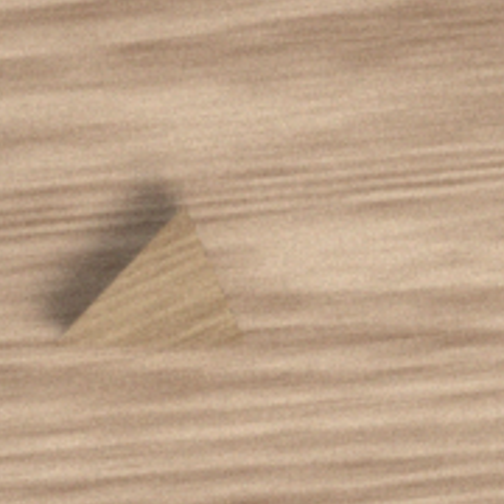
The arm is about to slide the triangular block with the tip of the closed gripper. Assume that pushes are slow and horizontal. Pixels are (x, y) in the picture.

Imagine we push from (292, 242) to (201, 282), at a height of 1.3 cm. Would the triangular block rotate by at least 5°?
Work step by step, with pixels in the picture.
In the picture, it goes mostly left.
The center of mass is at (163, 297).
The push's line passes through the center of mass.
Pushing left, through the center of mass, slides it with almost no turn.
Answer: No
